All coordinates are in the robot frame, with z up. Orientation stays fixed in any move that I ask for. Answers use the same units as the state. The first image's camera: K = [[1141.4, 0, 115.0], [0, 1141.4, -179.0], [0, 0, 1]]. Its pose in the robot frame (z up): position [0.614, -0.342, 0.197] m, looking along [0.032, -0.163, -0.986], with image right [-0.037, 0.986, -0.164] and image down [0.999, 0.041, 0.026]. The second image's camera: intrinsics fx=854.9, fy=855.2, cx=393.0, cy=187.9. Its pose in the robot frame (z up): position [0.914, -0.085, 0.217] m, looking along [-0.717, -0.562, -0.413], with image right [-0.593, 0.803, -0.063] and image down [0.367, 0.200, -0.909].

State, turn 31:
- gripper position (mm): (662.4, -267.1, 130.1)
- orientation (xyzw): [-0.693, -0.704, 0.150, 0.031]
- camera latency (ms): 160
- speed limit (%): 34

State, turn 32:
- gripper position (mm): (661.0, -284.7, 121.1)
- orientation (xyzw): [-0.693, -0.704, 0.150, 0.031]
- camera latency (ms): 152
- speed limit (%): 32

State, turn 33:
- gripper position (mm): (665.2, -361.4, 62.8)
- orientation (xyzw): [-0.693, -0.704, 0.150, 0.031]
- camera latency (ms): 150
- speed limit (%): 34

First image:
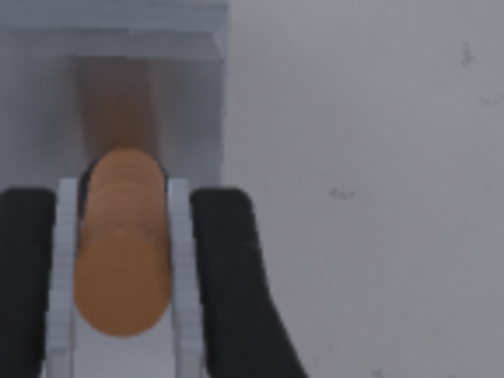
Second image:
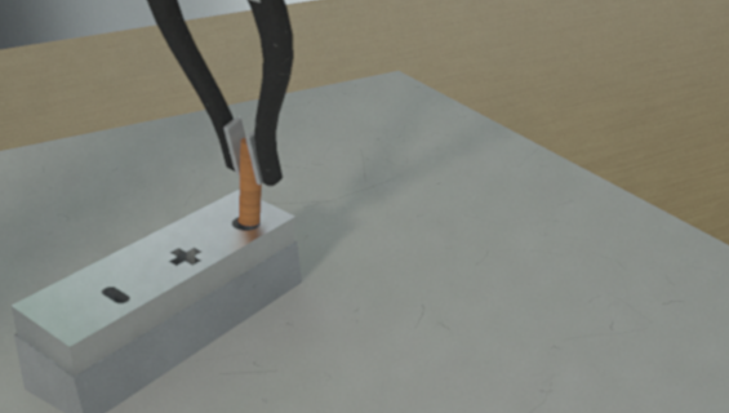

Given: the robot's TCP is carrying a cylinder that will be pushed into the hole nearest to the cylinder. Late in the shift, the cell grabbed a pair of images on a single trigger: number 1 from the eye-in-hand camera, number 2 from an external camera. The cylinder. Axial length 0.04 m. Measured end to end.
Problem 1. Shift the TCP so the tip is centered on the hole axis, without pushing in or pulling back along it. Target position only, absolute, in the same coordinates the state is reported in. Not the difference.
(667.2, -361.6, 62.8)
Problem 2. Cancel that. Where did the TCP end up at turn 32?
(661.0, -284.7, 121.1)
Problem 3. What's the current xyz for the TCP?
(665.2, -361.4, 62.8)
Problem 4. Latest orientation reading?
[-0.693, -0.704, 0.150, 0.031]
